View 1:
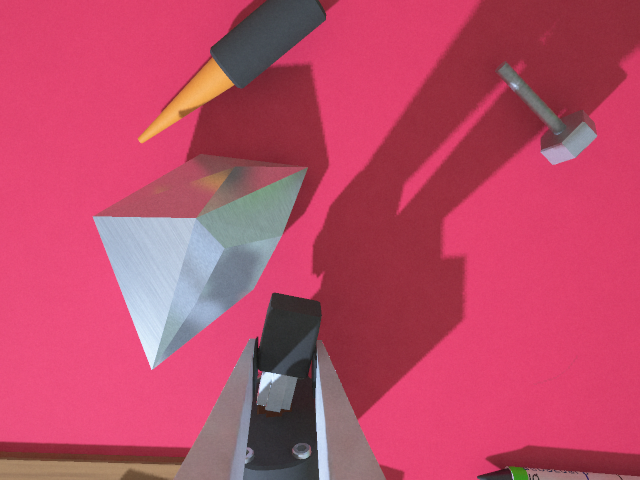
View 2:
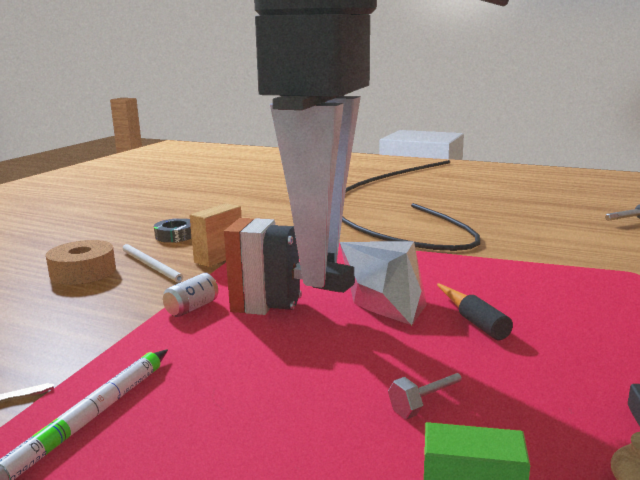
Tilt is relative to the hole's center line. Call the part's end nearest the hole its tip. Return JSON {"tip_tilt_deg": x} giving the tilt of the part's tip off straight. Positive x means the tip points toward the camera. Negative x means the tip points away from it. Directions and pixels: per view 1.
{"tip_tilt_deg": -2}

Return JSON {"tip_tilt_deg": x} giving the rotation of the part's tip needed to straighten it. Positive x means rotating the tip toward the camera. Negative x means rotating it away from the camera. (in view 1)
{"tip_tilt_deg": 2}

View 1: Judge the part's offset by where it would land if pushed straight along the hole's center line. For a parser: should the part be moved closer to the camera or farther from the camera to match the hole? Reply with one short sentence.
It should be moved farther from the camera.

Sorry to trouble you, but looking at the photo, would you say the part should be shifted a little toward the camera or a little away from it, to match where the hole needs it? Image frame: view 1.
away

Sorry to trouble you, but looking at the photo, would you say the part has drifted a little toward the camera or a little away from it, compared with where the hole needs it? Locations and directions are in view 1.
toward

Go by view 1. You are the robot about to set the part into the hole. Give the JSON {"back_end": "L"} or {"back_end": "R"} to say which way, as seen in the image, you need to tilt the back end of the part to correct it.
{"back_end": "L"}
